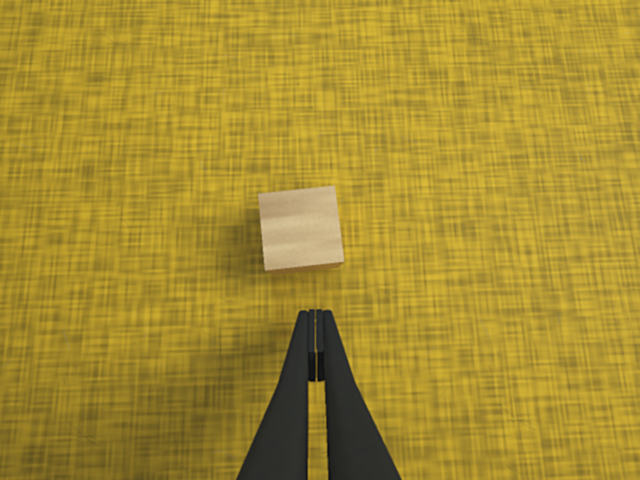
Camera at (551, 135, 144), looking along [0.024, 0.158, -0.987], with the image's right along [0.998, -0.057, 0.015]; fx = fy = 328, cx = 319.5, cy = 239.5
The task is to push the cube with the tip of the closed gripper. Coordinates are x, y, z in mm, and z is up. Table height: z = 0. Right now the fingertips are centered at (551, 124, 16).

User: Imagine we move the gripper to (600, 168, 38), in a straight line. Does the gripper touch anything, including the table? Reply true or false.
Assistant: false

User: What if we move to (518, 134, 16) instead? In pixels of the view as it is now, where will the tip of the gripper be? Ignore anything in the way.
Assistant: (227, 302)

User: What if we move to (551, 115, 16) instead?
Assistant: (316, 347)

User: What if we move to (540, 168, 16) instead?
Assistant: (282, 212)

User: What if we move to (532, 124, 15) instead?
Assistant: (265, 326)
